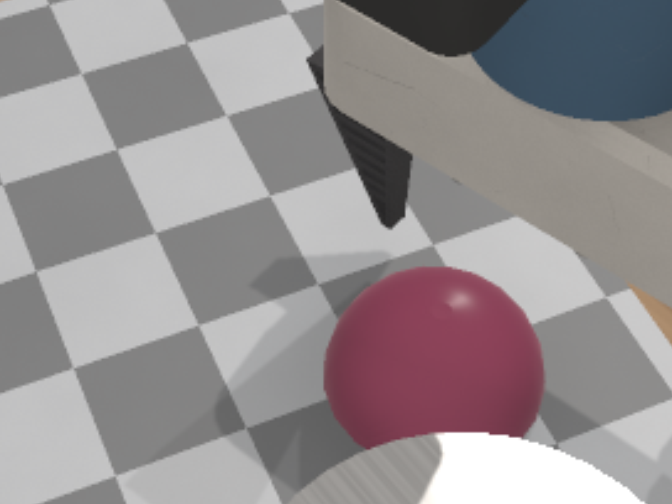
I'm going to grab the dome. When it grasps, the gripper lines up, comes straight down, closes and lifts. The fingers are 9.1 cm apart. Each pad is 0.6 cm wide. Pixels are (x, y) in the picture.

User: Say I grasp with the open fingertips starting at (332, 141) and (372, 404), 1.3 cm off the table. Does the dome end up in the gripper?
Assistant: No
